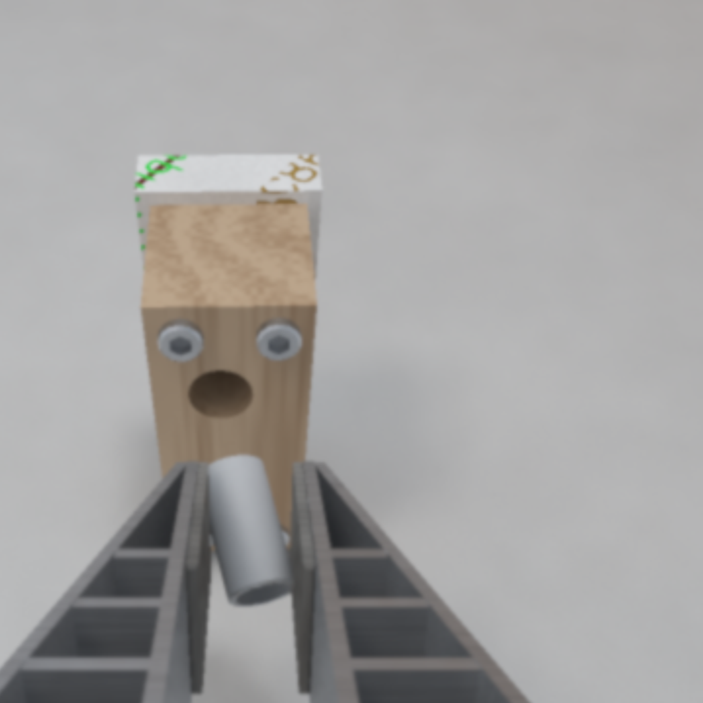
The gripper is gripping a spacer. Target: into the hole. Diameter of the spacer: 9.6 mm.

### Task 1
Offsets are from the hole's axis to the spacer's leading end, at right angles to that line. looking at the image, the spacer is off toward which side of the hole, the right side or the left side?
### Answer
the right side
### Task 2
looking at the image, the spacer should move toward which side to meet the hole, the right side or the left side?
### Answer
the left side
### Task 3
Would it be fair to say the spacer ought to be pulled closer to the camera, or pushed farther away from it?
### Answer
pushed
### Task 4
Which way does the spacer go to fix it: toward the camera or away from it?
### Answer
Away from the camera, 4.9 mm.
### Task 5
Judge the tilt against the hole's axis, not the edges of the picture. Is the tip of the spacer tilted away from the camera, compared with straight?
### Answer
No
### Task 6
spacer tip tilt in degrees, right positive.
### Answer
-13
